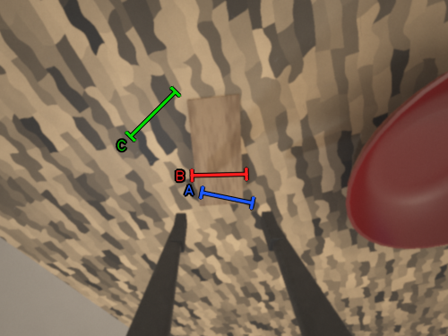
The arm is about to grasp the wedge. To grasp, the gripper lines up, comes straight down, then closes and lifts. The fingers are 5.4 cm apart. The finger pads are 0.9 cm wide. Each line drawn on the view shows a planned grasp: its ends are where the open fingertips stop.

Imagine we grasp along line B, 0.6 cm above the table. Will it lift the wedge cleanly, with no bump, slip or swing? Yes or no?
Yes
